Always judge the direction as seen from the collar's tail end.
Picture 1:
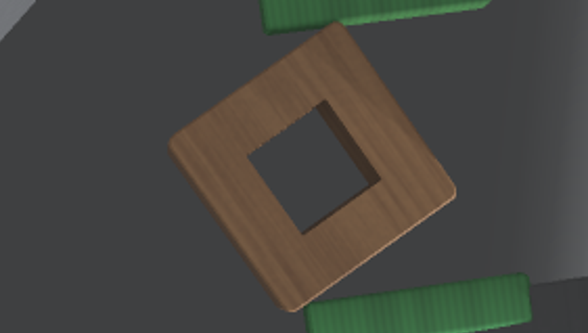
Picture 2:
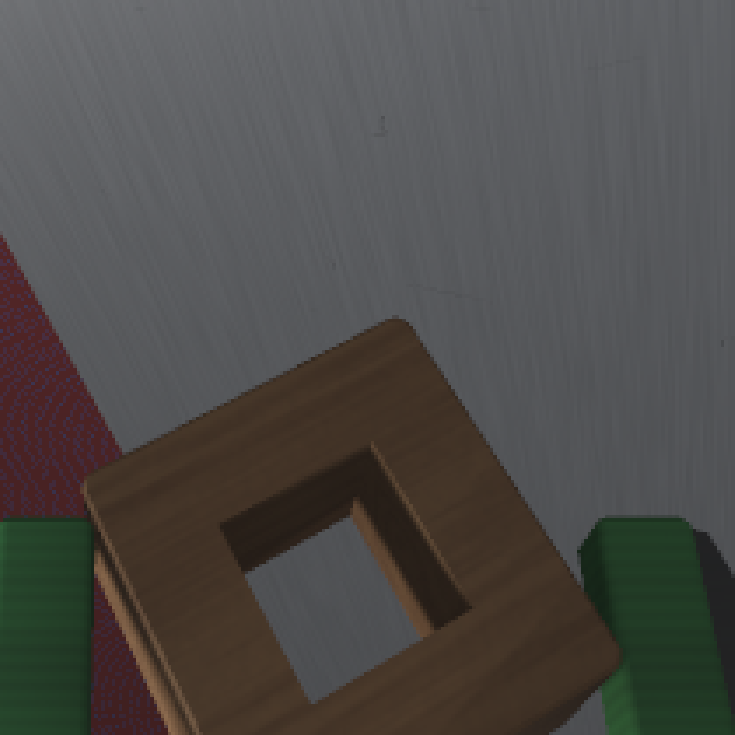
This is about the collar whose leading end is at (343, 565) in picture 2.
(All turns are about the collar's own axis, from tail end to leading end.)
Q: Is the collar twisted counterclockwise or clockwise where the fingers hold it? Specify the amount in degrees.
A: 27° clockwise
